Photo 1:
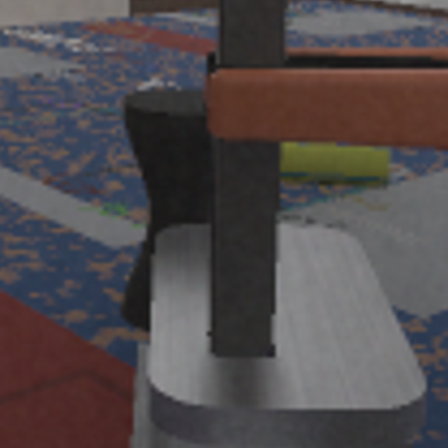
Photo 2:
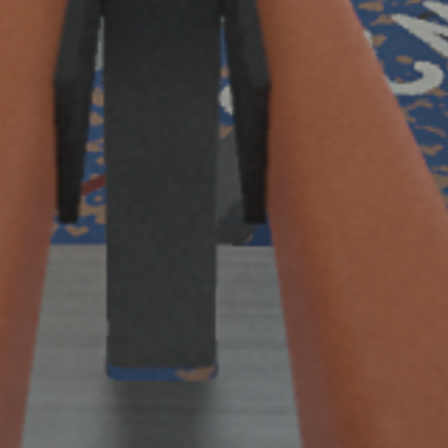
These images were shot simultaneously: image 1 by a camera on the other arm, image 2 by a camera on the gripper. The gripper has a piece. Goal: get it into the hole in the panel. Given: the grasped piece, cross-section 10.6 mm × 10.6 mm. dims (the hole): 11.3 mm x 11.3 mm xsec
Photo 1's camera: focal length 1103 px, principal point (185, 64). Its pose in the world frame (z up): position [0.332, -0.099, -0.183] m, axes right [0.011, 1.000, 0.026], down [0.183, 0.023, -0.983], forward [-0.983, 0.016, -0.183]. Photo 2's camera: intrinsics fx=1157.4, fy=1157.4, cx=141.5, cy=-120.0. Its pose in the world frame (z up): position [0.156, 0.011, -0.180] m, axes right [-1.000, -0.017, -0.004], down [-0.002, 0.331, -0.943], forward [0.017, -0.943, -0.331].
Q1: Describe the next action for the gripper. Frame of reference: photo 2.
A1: It's lined up and straight, so push it straight in.
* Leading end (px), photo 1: (239, 337)
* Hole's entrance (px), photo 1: (241, 342)
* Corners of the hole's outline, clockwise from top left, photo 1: (207, 328), (271, 329), (277, 357), (209, 356)
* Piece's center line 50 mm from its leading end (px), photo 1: (250, 48)
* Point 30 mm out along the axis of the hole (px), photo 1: (247, 173)
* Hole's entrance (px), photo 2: (161, 340)
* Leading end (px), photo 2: (161, 330)
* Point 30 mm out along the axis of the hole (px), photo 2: (162, 81)
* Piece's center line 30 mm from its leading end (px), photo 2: (161, 70)
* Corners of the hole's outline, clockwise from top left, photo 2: (109, 303), (214, 303), (218, 381), (104, 380)
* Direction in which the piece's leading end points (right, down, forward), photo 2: [0.00, 0.94, 0.33]
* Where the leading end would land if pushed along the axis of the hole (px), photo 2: (161, 338)
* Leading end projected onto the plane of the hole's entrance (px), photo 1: (239, 342)
